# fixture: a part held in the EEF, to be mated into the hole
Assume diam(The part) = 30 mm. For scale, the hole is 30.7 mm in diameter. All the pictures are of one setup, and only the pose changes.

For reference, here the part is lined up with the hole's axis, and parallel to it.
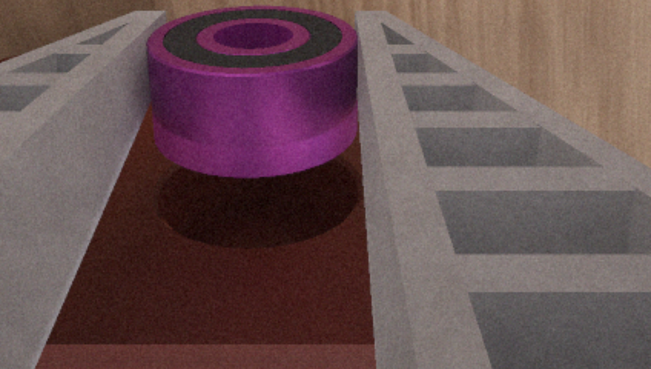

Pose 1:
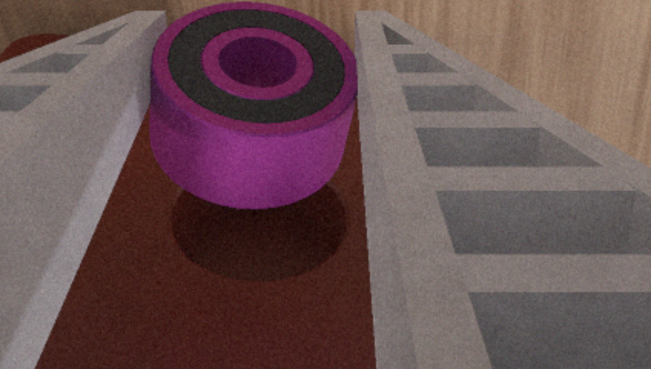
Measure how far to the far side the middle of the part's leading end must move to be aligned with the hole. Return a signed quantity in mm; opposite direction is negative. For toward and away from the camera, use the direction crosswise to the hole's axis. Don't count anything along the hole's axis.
5.3
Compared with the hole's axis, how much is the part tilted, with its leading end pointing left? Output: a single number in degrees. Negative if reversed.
4
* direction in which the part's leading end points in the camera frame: [-0.16, 0.78, 0.61]

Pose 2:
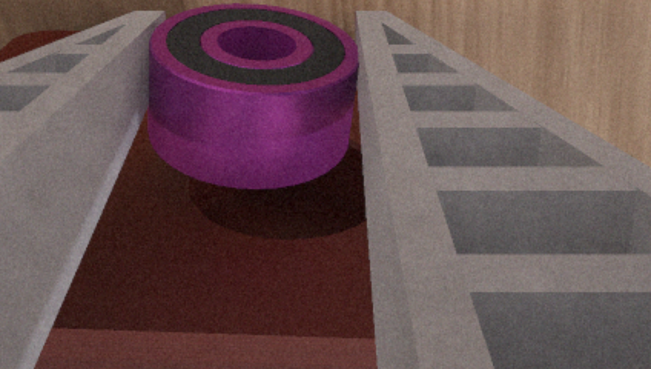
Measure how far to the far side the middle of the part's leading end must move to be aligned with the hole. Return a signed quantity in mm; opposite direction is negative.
0.1
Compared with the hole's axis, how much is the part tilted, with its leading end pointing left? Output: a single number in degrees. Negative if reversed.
4
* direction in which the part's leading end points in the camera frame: [-0.11, 0.90, 0.42]

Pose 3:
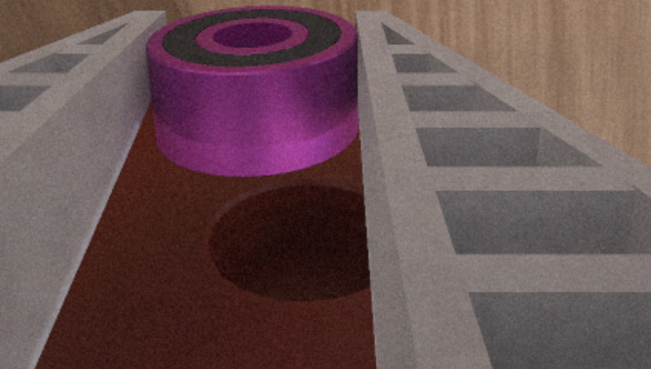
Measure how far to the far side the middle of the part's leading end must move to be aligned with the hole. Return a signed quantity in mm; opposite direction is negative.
-0.7
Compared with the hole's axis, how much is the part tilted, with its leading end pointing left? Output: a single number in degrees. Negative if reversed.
-2
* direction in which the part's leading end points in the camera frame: [0.03, 0.94, 0.34]

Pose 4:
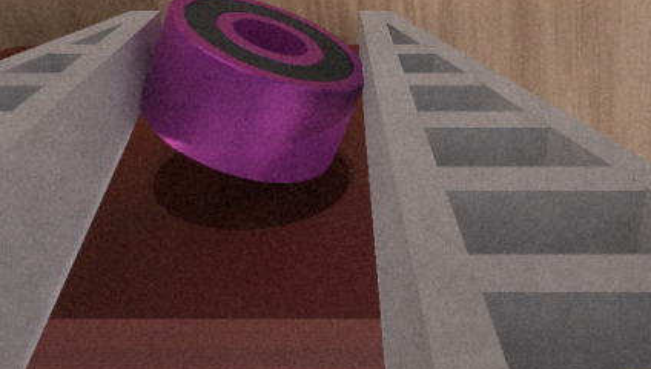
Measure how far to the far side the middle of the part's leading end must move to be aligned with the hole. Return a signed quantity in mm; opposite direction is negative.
2.7
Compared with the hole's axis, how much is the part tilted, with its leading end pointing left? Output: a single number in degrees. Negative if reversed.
21
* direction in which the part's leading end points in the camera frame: [-0.35, 0.88, 0.32]

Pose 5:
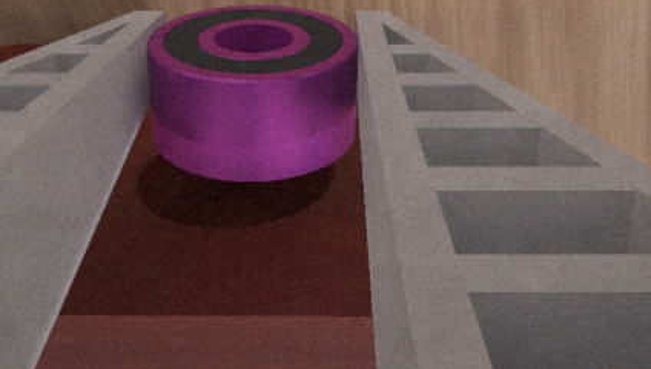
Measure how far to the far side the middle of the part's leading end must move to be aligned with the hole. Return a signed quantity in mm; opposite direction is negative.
4.8
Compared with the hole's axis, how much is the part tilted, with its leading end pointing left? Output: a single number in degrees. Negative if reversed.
1
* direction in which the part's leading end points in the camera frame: [-0.02, 0.93, 0.37]

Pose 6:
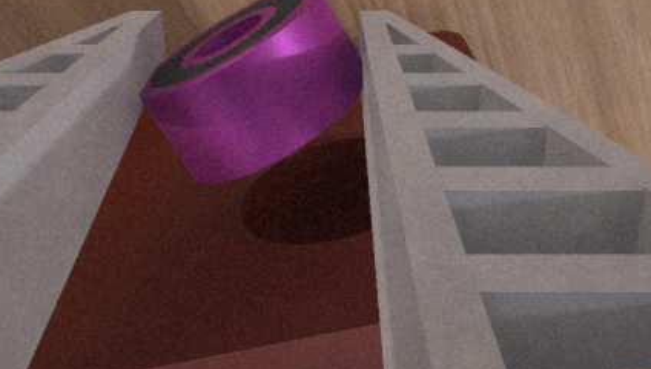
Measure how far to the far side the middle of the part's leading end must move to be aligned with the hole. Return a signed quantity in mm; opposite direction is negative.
0.8
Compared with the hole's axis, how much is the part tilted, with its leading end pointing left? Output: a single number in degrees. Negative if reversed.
-16
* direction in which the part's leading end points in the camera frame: [0.49, 0.83, 0.27]

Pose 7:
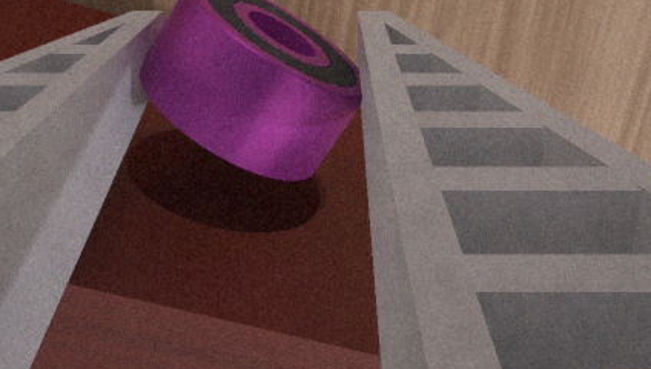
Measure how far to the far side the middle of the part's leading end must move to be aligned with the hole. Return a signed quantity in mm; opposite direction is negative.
3.4
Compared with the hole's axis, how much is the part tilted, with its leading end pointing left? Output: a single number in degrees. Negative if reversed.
17
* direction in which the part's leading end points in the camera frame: [-0.54, 0.81, 0.23]
